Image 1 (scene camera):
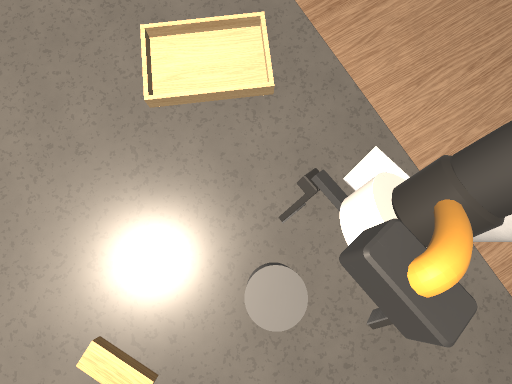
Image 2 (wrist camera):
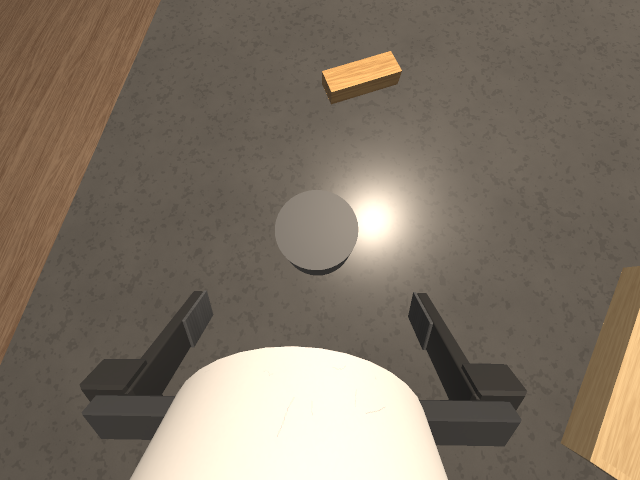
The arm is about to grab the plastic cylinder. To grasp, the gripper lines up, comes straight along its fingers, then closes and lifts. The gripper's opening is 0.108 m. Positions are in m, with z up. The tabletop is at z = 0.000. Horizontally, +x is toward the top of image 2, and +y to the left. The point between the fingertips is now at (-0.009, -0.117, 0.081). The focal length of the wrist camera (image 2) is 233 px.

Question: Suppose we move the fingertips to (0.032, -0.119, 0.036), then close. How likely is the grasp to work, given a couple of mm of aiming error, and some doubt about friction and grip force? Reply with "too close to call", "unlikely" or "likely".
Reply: too close to call

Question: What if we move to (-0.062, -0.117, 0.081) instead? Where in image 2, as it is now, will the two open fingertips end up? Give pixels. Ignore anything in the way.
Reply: (198, 414) and (420, 418)

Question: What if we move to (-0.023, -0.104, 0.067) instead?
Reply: (196, 326) and (381, 328)

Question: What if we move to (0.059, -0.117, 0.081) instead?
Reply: (223, 188) and (399, 188)

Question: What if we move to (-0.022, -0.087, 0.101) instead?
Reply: (118, 332) and (360, 334)

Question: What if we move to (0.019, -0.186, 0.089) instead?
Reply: (337, 247) and (542, 248)

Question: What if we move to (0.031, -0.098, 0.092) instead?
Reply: (174, 226) and (375, 226)

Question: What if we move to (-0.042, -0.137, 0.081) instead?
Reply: (241, 368) and (454, 371)

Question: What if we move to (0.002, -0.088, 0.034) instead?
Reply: (202, 285) and (346, 287)
